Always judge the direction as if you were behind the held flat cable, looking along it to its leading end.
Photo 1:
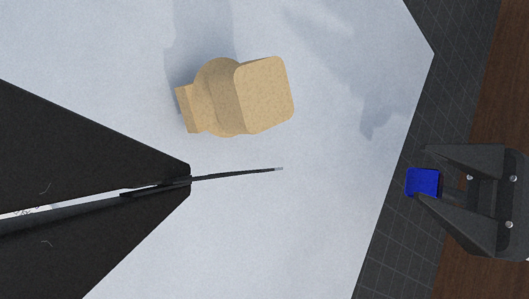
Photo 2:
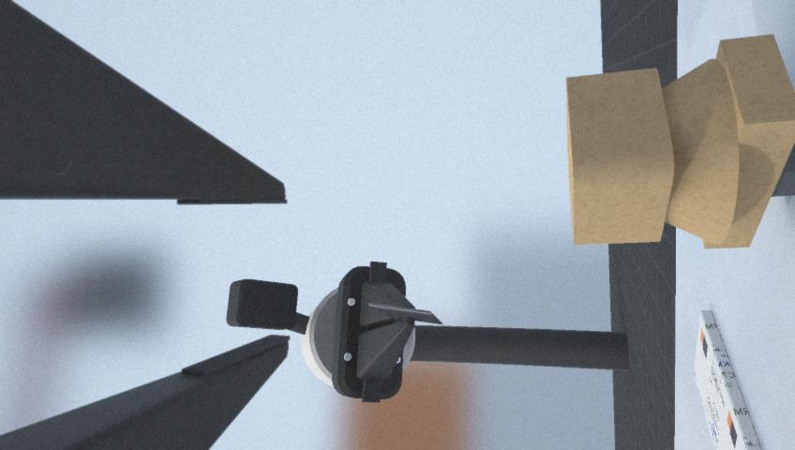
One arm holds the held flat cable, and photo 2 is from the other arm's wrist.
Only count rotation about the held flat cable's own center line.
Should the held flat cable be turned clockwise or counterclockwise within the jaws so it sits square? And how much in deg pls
6° clockwise
